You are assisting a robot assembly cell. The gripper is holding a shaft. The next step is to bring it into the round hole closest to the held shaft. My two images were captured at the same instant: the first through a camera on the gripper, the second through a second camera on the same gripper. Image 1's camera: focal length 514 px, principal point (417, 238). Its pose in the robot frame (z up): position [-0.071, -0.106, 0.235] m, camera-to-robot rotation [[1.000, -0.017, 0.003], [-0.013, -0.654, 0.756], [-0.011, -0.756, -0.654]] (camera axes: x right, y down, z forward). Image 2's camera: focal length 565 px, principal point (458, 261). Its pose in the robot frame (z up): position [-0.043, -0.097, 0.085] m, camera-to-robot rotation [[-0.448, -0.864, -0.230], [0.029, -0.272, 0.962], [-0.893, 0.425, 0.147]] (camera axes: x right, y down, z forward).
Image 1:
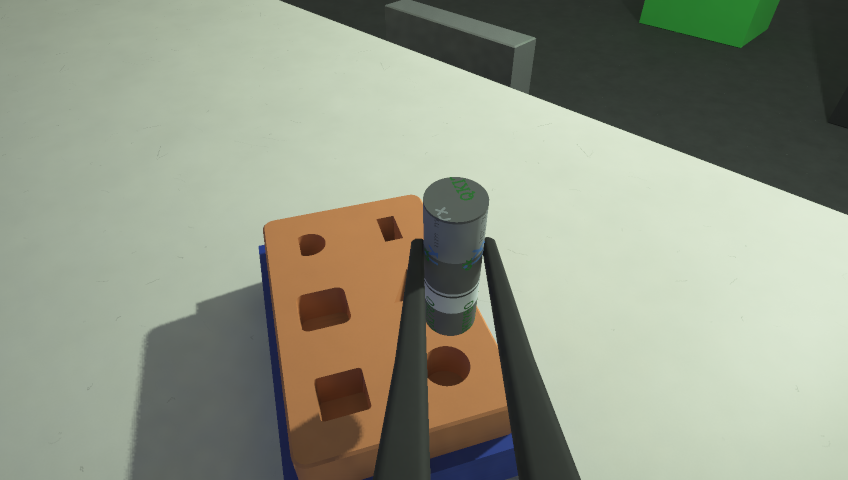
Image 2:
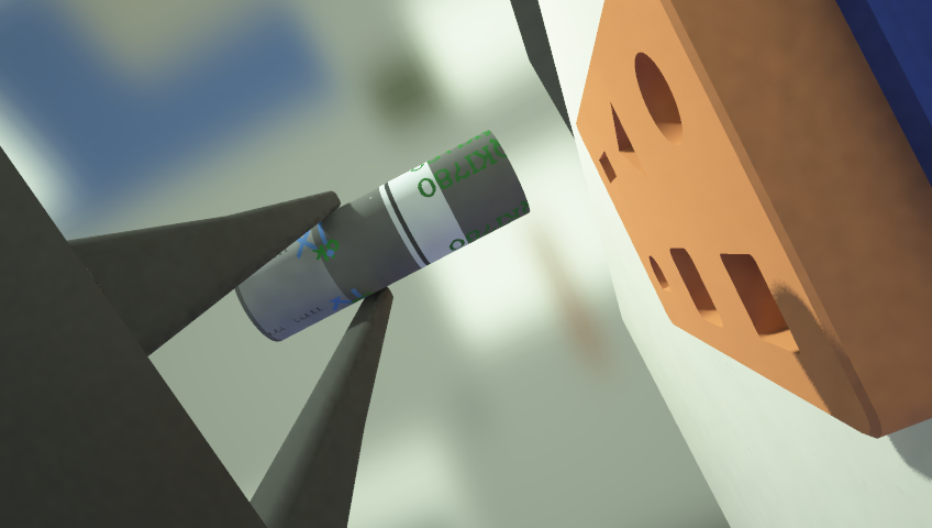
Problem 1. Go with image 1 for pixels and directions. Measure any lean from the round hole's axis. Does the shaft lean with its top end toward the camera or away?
toward
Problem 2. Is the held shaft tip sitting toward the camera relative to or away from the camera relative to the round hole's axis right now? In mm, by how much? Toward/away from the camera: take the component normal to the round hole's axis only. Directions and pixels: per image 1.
0 mm
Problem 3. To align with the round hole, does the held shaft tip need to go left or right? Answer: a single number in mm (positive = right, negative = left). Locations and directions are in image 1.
0
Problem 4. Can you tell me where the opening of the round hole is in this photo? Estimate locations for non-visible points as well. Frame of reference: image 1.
(446, 365)
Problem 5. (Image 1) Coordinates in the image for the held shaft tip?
(449, 313)
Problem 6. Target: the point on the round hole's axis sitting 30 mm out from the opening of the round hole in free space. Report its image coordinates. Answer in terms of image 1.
(448, 319)
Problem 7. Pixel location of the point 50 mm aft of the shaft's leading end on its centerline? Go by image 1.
(454, 222)
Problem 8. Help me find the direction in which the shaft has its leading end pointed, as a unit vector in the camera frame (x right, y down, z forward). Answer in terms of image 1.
[0.01, 0.68, 0.74]
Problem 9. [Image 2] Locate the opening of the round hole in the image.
(657, 99)
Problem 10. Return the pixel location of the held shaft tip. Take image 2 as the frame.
(508, 171)
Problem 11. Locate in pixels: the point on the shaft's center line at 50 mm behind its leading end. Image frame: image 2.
(301, 279)
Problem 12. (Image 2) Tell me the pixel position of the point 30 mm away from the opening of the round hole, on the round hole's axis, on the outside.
(523, 165)
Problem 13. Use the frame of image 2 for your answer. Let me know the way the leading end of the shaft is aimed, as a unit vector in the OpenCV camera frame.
[0.89, -0.46, -0.04]
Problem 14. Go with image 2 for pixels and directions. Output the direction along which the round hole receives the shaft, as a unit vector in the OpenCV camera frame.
[0.89, -0.42, -0.15]
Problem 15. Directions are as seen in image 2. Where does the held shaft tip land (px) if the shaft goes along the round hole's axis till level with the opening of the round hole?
(657, 98)
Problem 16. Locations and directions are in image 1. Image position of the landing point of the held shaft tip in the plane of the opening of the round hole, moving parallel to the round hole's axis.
(447, 365)
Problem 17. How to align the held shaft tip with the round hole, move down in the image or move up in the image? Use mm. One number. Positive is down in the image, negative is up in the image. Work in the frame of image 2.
0
